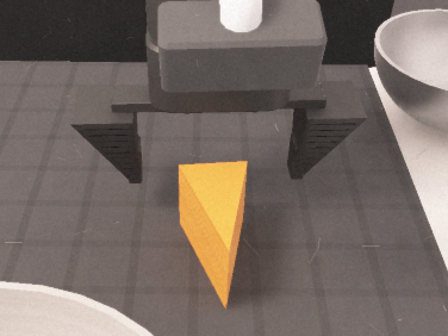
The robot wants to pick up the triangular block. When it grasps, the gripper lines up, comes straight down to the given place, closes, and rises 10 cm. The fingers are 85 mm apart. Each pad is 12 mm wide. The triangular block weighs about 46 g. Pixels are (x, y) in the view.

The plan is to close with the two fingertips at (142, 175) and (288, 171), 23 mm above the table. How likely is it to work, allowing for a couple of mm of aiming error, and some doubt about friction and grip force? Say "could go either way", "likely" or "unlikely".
unlikely
